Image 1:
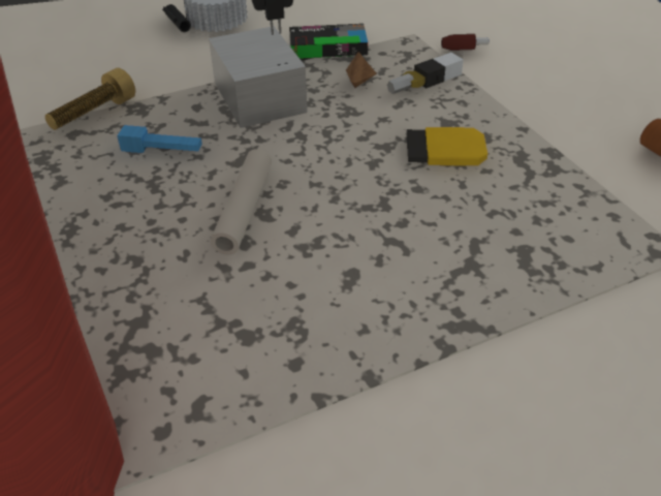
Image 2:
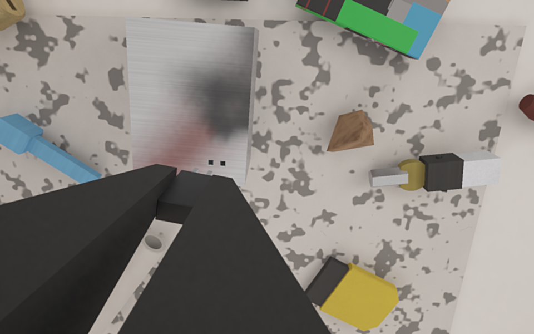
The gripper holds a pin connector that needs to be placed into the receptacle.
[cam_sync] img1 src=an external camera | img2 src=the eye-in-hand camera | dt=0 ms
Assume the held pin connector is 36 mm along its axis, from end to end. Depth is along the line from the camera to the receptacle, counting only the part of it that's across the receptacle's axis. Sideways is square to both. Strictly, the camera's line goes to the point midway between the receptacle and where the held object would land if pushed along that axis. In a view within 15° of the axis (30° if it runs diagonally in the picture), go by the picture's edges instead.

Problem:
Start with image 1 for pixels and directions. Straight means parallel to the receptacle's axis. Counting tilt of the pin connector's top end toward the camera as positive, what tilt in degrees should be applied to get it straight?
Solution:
2°
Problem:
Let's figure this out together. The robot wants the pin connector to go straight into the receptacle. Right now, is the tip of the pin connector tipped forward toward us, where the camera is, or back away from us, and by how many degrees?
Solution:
Forward toward us, 2 degrees.
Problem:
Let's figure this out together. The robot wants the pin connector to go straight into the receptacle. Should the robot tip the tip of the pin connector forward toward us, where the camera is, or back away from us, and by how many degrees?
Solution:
Back away from us, 2 degrees.
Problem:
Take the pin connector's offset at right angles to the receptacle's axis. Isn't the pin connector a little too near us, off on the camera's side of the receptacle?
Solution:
No
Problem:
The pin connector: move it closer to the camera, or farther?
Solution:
Closer
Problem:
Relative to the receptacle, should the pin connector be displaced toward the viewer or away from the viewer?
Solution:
Toward the viewer
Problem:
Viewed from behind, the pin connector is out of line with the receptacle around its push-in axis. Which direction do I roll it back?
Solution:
Counterclockwise
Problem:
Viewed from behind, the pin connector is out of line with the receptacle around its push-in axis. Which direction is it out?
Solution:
Clockwise
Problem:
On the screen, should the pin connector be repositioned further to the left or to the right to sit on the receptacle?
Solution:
It should be repositioned further to the right.
